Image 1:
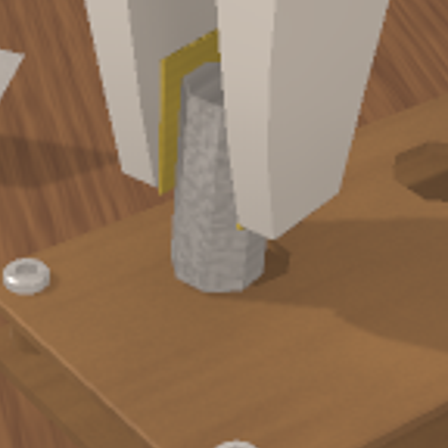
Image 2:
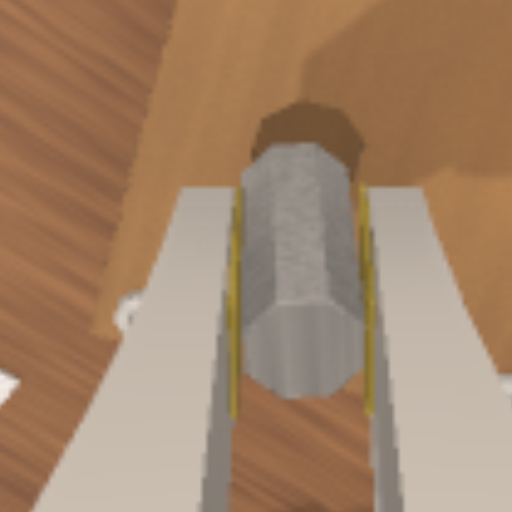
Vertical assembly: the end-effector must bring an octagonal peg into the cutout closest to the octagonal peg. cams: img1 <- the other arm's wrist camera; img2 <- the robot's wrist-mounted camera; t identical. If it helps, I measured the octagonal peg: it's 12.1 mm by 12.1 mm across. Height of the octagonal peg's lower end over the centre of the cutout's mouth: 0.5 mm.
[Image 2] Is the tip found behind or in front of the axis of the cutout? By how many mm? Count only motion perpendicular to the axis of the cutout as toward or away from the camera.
Behind, 4.7 mm
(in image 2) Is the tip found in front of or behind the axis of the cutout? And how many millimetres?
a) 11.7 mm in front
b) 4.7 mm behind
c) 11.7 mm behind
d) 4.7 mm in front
b
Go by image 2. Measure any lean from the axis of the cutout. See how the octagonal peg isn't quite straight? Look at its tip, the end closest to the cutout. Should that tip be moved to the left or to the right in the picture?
Right
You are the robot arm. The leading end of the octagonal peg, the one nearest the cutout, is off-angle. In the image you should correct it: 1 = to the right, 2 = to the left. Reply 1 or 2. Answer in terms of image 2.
1
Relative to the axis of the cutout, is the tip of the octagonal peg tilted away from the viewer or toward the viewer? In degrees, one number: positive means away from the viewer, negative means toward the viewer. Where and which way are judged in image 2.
1
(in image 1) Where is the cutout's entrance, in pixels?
(245, 258)
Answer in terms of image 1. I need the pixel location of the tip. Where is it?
(216, 267)
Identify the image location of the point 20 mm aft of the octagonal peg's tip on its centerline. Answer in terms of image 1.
(226, 144)
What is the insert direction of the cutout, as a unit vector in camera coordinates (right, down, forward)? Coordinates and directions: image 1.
[-0.02, 0.84, 0.55]
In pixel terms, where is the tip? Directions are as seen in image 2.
(295, 187)
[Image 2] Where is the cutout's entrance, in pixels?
(307, 150)
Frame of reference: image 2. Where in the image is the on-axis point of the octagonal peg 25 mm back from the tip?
(303, 323)
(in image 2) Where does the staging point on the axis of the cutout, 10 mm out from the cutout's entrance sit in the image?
(306, 199)
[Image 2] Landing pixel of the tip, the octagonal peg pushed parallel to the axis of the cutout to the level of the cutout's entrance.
(295, 184)
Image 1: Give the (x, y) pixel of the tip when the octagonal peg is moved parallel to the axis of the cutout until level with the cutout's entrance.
(216, 270)
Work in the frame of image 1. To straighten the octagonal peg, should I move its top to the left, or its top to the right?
Top to the left
